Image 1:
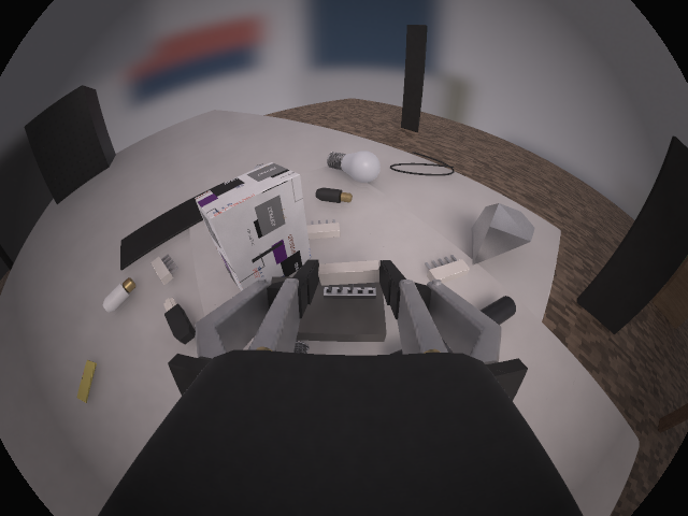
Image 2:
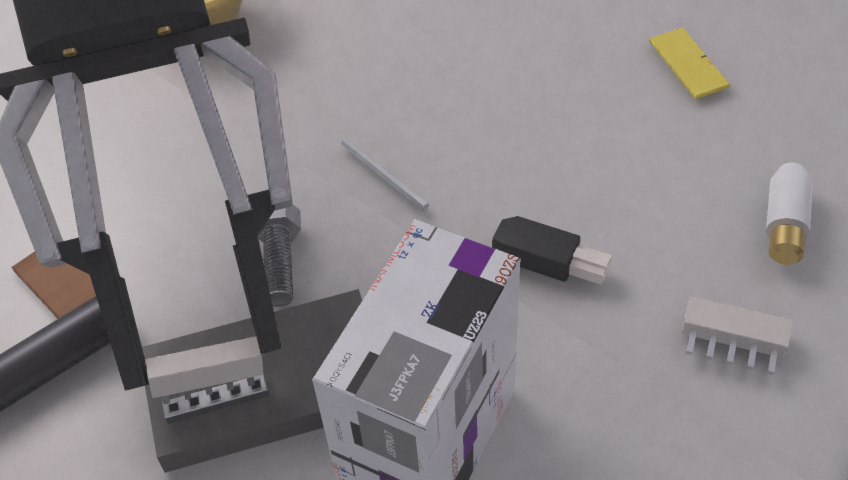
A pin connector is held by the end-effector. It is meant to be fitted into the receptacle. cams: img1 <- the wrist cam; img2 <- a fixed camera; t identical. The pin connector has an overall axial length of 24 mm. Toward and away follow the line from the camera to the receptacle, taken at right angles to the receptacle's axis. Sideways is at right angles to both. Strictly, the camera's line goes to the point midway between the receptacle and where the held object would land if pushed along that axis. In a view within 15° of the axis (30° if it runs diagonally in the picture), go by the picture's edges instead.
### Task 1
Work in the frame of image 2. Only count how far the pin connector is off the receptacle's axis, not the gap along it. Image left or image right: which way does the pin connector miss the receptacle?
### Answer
Image left

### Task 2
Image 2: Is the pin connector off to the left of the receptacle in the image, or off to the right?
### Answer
It's off to the left.

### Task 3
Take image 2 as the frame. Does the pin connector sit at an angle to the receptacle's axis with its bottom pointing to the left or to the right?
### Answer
Left

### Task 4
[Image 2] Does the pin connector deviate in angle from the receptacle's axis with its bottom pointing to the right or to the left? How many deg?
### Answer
6° left

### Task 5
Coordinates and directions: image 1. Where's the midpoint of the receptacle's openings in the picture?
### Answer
(349, 290)

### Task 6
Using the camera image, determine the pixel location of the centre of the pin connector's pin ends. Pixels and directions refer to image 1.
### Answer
(351, 288)

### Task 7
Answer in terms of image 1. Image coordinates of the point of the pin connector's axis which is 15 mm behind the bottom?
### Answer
(349, 275)

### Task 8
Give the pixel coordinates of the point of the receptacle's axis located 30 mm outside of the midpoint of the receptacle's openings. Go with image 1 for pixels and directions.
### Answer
(350, 263)

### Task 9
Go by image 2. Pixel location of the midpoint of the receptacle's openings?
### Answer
(214, 395)

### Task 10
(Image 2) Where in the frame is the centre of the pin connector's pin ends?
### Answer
(209, 392)

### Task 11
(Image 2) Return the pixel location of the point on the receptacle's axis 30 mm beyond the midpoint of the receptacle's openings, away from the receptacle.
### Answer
(198, 354)

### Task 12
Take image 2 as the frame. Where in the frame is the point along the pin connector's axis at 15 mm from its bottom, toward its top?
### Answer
(205, 370)

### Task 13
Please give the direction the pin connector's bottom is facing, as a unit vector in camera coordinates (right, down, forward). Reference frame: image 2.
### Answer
[-0.06, 0.63, 0.77]

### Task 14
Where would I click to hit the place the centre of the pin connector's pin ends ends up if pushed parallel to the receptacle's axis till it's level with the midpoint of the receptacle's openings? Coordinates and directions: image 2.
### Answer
(210, 396)

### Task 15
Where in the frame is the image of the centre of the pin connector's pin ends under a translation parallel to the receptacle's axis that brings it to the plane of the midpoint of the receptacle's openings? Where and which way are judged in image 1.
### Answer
(351, 290)
